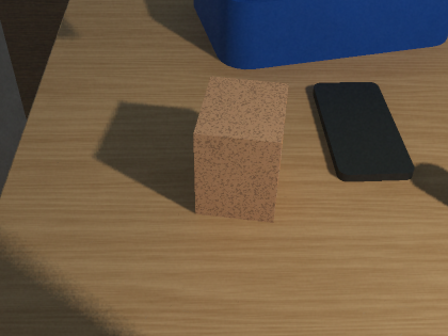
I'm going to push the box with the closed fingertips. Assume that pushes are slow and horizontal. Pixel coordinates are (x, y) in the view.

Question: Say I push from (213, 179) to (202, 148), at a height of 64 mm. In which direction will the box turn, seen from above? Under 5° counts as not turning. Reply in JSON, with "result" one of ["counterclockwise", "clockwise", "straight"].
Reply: {"result": "clockwise"}

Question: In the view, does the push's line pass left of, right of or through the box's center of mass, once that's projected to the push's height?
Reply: Left of it

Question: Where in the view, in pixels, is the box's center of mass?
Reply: (241, 149)

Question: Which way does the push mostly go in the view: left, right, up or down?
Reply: up
